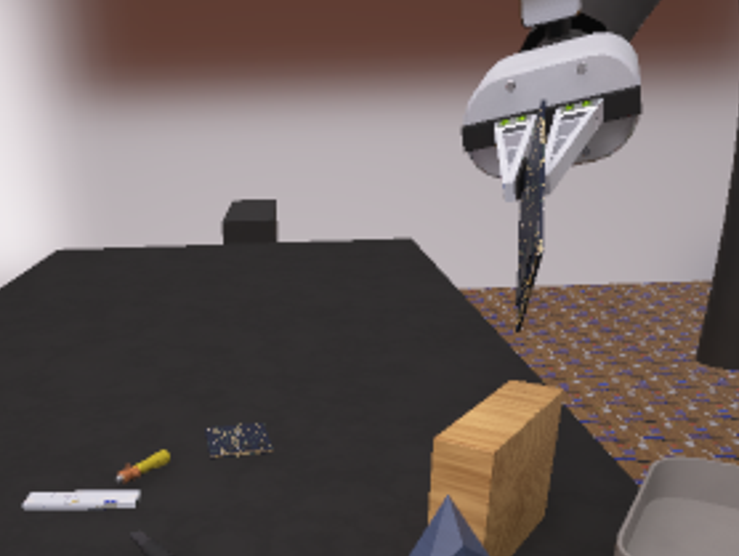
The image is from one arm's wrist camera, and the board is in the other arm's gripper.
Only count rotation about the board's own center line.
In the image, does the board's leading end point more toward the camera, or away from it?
toward
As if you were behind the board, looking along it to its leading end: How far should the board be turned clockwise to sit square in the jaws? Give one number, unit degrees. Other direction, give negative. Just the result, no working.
16
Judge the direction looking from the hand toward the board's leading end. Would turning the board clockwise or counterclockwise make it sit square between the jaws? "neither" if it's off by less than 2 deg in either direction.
clockwise
